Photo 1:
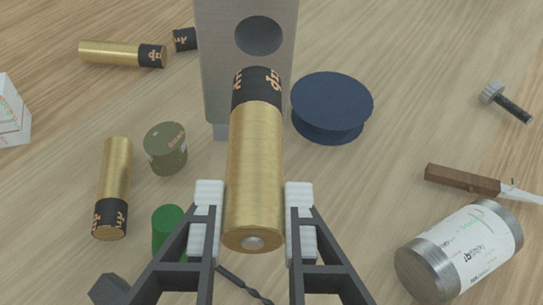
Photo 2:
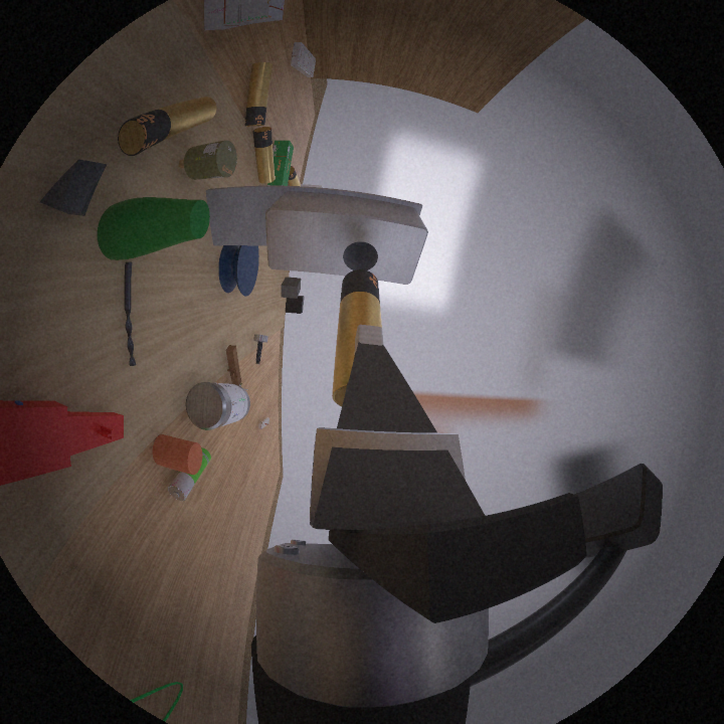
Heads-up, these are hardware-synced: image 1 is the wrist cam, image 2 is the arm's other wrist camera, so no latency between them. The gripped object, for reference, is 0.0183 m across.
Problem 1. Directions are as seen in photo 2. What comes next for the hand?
It's lined up and straight, so slide it straight in.
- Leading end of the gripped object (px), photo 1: [257, 83]
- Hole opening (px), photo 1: [258, 36]
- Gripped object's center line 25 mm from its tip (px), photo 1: [255, 133]
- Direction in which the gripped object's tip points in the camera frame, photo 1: [0.00, -0.78, 0.62]
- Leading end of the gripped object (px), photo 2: [360, 284]
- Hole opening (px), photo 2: [360, 257]
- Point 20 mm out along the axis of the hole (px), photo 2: [360, 274]
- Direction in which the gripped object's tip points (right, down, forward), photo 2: [0.00, -0.79, 0.62]
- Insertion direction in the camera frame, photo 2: [0.00, -0.79, 0.62]
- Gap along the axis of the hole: 29.1 mm
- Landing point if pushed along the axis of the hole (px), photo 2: [360, 257]
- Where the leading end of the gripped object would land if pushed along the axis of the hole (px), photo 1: [258, 36]
